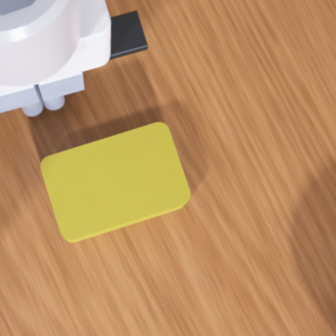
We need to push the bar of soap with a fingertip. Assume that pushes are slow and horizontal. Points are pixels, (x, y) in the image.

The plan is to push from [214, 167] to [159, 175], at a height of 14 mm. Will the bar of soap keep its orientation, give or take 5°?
Yes.

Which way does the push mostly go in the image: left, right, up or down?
left
